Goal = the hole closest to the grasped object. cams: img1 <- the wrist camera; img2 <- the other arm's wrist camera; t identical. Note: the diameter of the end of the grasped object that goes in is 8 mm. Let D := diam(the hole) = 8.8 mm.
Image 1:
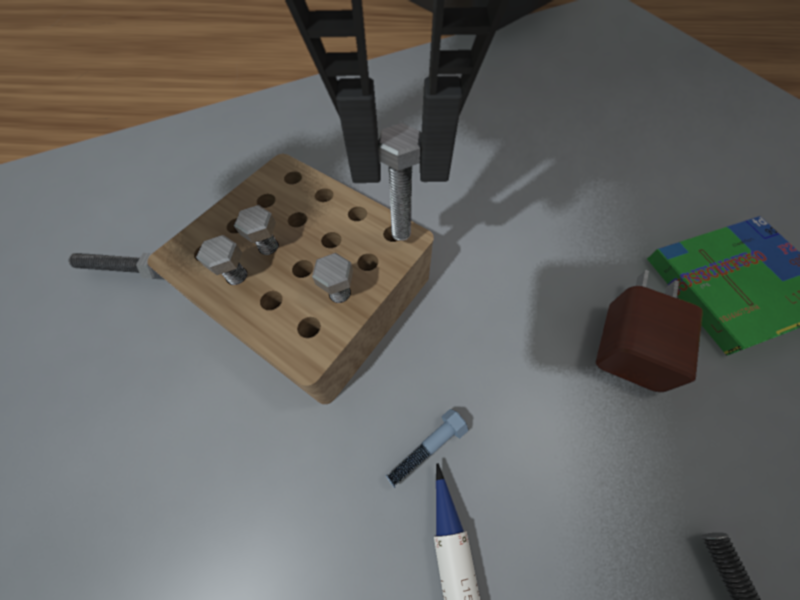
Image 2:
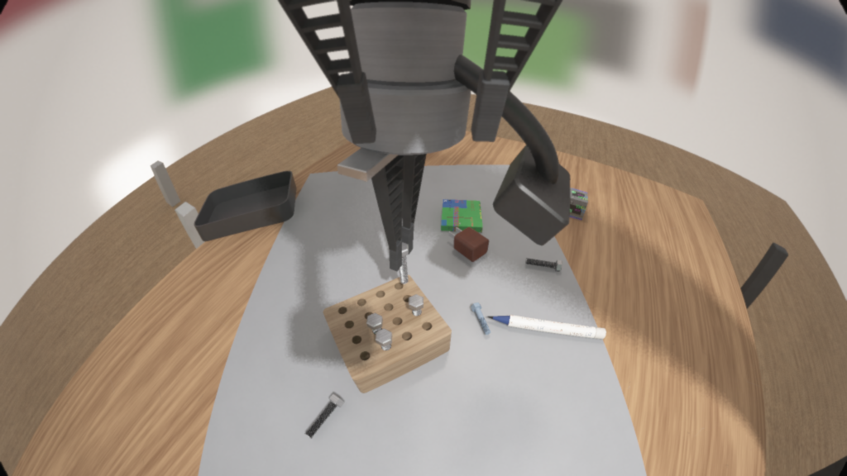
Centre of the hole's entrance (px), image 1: (393, 233)
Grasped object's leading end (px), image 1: (401, 233)
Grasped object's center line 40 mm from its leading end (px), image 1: (400, 150)
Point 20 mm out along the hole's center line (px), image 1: (391, 200)
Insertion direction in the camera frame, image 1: [0.01, 0.47, 0.88]
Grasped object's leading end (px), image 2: (404, 280)
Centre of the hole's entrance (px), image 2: (398, 286)
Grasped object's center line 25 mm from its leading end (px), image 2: (402, 262)
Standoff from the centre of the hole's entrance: 6.1 mm
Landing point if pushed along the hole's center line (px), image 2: (404, 285)
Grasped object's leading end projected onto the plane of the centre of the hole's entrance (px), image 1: (401, 242)
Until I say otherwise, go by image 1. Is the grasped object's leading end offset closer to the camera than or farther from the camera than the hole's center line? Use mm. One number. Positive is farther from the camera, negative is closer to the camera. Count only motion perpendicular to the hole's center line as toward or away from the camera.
-4.8
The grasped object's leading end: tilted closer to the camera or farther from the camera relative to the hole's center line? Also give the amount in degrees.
0°
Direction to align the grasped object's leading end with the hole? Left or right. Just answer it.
Left
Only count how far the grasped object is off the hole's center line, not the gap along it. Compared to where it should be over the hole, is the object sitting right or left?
right
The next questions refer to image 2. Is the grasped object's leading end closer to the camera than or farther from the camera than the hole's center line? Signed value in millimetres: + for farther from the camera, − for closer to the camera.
0.5
